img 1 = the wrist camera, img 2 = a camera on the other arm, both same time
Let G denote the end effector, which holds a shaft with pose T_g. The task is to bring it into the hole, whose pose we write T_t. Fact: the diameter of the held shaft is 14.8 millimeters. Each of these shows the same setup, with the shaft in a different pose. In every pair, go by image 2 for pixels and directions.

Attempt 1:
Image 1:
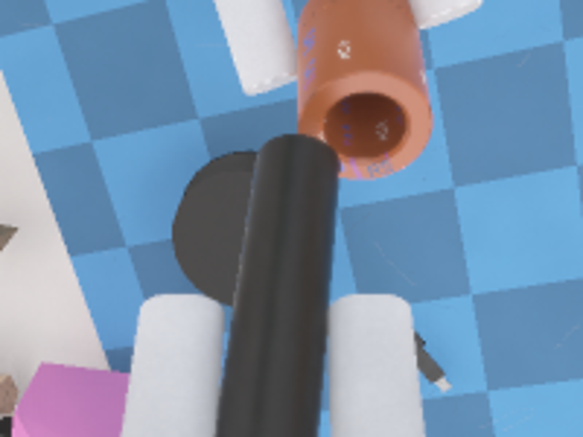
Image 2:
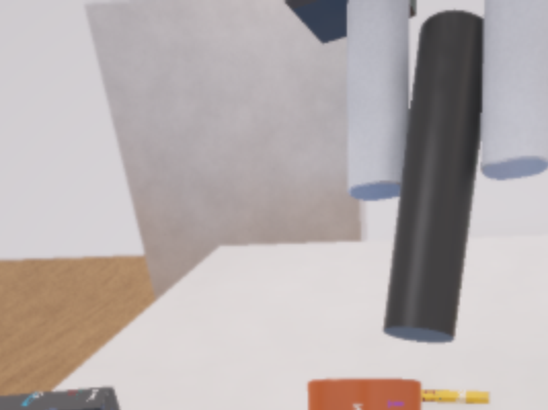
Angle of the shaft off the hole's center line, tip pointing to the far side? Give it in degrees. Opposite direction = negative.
-3
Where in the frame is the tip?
(418, 335)

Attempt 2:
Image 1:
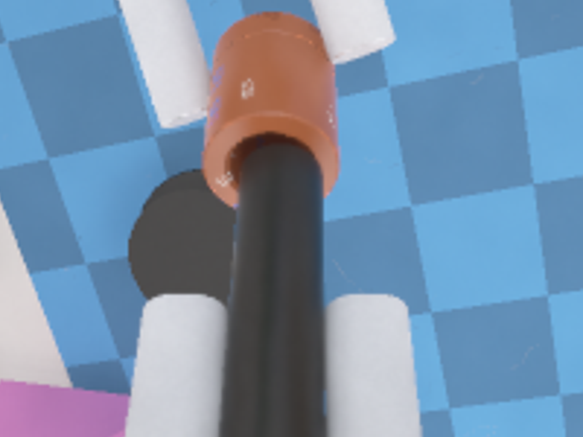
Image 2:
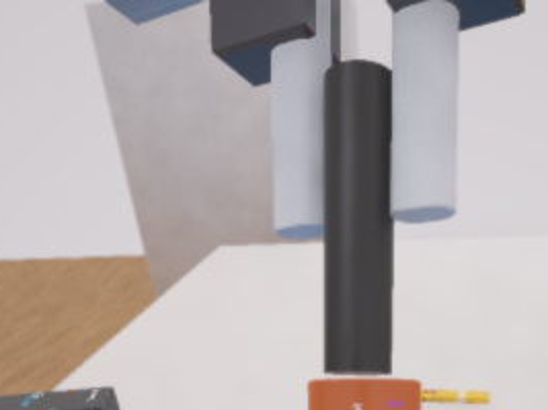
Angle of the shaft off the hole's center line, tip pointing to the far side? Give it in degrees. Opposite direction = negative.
0
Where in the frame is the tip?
(357, 373)

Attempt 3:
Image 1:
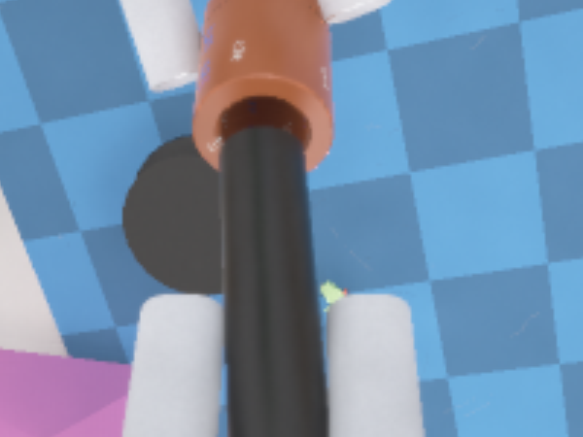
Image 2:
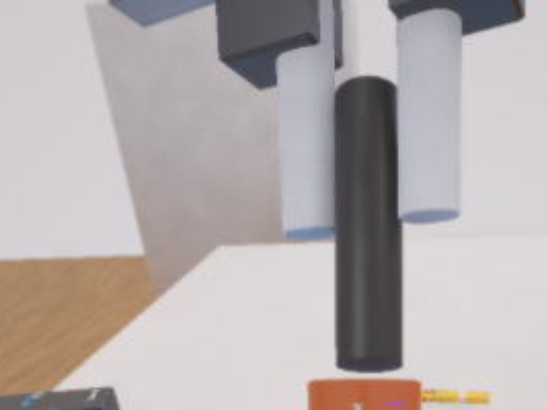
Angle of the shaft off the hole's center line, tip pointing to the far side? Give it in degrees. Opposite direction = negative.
-9
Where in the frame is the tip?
(369, 365)

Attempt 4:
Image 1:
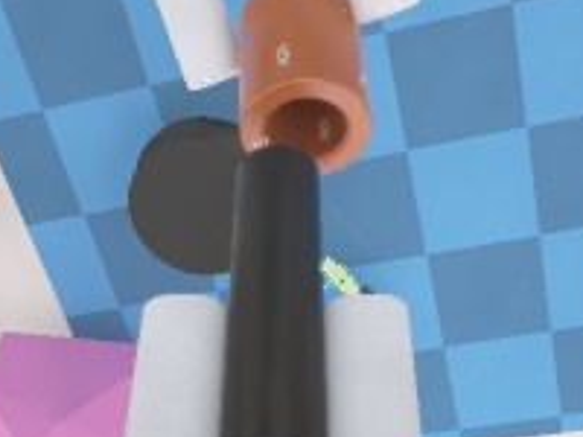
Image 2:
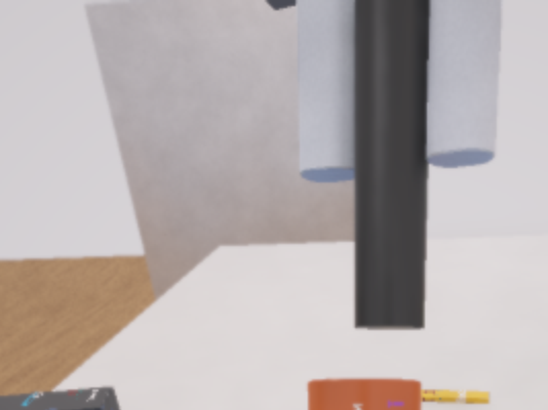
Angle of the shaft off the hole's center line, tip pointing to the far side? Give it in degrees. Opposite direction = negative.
5
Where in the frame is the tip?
(389, 328)
